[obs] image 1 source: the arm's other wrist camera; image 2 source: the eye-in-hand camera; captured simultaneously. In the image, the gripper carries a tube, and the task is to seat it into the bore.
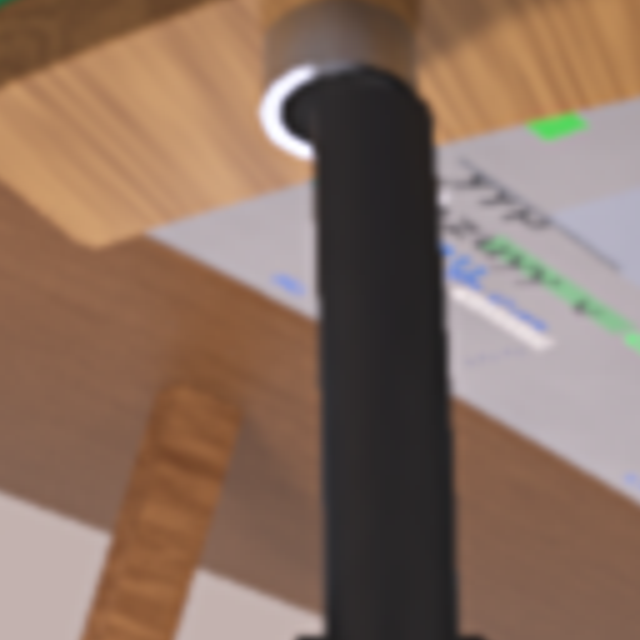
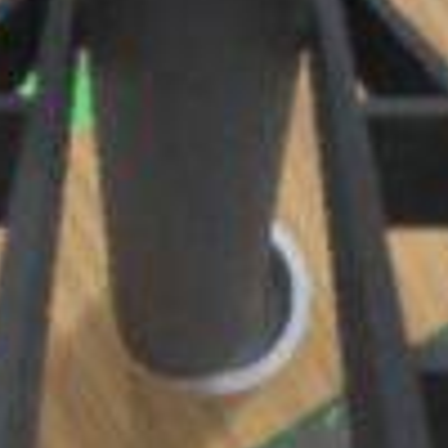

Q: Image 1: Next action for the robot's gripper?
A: Tilt the tube's back end 10° to the near side, pivoting on its leading end. Shift the tube 4 mm left and 1 mm to the far side. Then push it straight in.
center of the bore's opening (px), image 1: (342,113)
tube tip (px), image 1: (371,117)
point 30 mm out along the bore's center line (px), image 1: (352,284)
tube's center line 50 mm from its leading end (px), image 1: (387,448)
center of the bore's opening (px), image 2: (217,293)
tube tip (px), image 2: (185,304)
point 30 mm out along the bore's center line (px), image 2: (229,260)
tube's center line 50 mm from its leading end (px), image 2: (190,153)
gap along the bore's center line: 2 mm
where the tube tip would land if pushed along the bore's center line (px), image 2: (185,306)
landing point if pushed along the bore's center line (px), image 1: (371,108)
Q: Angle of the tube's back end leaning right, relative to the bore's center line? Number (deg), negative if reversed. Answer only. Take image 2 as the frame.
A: -1
